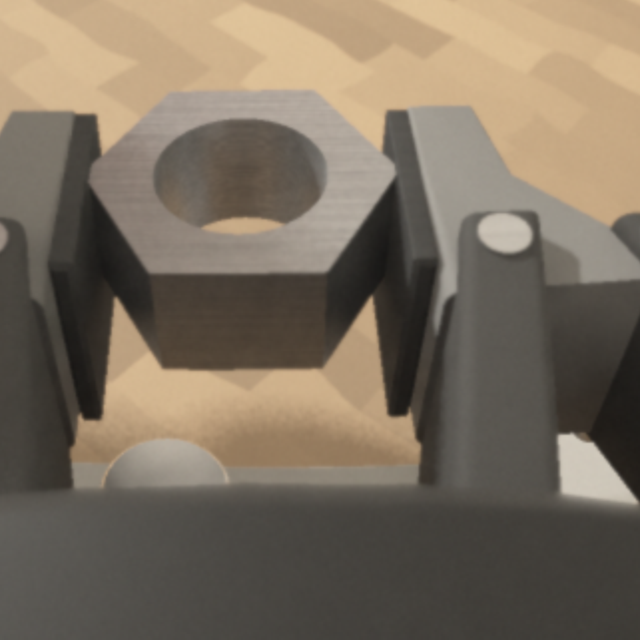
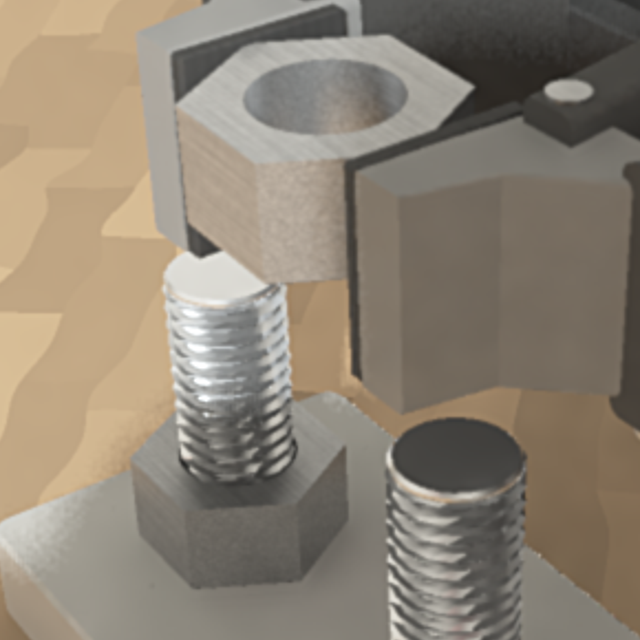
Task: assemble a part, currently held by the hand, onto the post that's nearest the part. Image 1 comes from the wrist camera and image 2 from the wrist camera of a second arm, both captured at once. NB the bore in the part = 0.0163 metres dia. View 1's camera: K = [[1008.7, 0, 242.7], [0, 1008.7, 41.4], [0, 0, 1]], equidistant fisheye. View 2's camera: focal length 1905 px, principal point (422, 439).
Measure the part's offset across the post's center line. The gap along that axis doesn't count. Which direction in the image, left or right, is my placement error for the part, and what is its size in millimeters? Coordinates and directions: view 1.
Right, 10.2 mm

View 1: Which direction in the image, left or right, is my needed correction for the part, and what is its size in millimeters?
Left, 10.2 mm

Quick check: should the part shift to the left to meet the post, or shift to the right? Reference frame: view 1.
It should shift to the left.

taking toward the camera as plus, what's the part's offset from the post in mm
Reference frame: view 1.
-8.1 mm

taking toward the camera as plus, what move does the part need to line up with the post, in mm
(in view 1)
+8.1 mm

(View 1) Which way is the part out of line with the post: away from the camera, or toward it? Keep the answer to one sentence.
It is out of line away from the camera.
